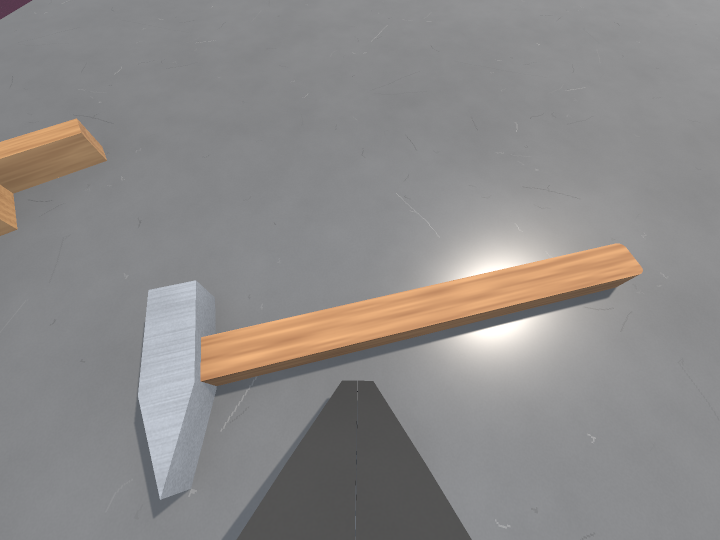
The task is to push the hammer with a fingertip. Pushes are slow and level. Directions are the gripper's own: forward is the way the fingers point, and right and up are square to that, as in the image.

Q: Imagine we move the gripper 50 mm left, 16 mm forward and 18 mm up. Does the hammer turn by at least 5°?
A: Yes

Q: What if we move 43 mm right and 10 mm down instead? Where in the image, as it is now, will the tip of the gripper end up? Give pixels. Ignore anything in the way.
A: (458, 417)
